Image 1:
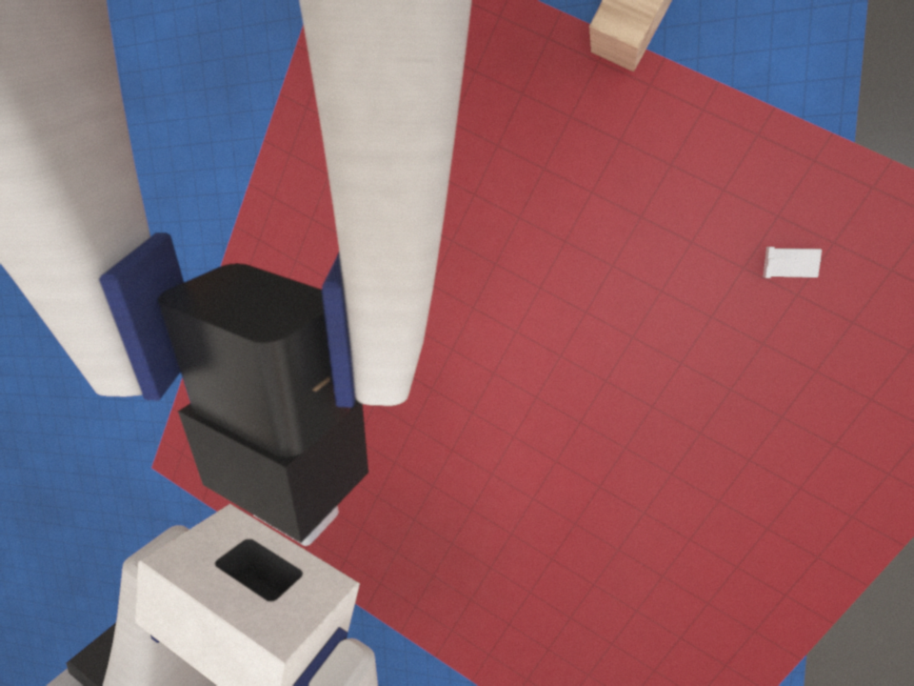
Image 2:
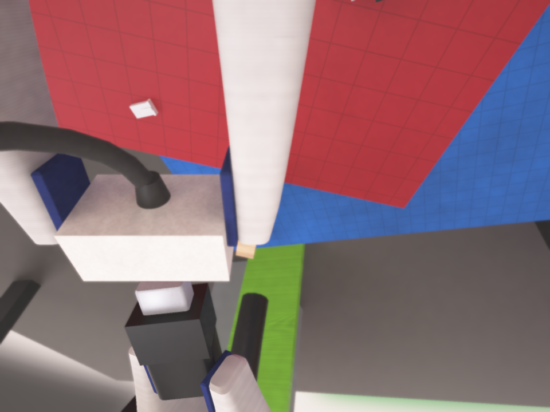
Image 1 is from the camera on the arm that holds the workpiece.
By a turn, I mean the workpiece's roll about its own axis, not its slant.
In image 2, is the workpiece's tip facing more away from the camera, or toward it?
toward
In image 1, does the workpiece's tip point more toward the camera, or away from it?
away
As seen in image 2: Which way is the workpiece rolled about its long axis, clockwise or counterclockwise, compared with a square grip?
counterclockwise
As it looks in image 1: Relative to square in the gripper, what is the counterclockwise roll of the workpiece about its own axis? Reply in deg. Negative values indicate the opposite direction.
-28.7
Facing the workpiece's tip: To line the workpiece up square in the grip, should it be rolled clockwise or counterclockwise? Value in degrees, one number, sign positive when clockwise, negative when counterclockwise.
28.7
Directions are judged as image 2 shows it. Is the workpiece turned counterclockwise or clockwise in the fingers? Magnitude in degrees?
counterclockwise, 28.7 degrees
